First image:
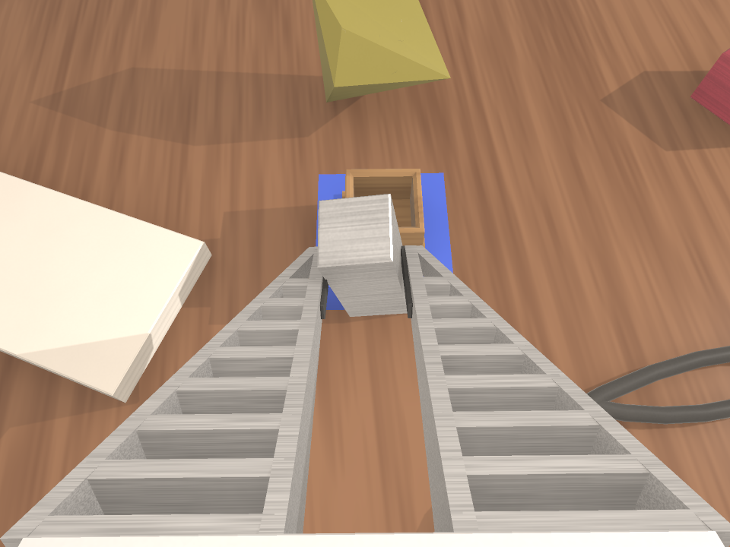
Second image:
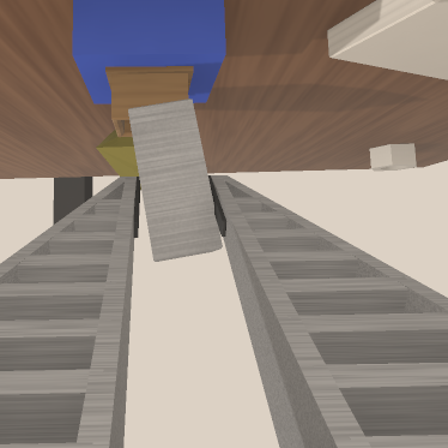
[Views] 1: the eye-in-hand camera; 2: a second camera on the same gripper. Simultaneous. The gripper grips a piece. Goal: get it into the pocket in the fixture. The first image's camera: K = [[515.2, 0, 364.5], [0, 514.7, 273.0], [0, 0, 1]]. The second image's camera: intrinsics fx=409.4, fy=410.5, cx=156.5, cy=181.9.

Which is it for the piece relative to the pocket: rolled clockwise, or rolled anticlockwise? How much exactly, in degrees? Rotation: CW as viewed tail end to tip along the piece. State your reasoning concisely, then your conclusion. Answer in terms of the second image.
Across its tip, its midline runs from (131, 119) to (187, 110)
Matched to the pocket, that would run from (131, 119) to (187, 110)
So it's rolled about 0°
Answer: 0°

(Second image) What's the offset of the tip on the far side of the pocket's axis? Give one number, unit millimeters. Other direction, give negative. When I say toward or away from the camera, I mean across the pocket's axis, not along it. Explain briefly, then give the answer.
The second image: tip at (159, 115), pocket at (150, 128)
The first image: tip at (378, 288), pocket at (383, 199)
Let g be the gap along the axis, d the offset away from the second image's camera, and s the offset to the right in the second image
s ≈ 3.2 mm
In the second image it looks -4.1 mm out along the axis: 0.97 g + 0.26 d = -4.1
In the first image it looks -28.5 mm out along the axis: 0.57 g + 0.82 d - 0.06 s = -28.5
Solving: g = 6.2 mm, d = -38.8 mm
Answer: -38.8

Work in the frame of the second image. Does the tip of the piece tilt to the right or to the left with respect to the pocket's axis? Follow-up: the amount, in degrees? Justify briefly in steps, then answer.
Tip at (159, 115)
30 mm back along its center line: (177, 210)
If it were straight, that would be at (161, 213)
The difference has a component of 16.1 px to the right
At about 3.39 px/mm, that's 16.1 / 3.39 = 4.7 mm
Its tail end leans asin(4.7 / 30) = 9° that way, so its tip points to the left
Answer: 9° left

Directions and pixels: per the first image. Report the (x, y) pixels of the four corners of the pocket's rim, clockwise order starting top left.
(353, 174), (412, 174), (416, 224), (353, 225)

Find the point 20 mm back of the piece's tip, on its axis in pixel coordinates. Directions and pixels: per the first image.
(368, 264)

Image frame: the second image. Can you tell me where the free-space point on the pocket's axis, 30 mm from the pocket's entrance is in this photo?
(151, 203)

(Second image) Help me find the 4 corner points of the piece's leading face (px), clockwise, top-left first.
(129, 108), (190, 98), (185, 120), (132, 129)

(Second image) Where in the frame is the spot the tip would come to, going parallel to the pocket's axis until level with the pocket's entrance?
(159, 95)

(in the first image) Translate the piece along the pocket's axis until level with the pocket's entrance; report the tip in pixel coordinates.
(378, 295)
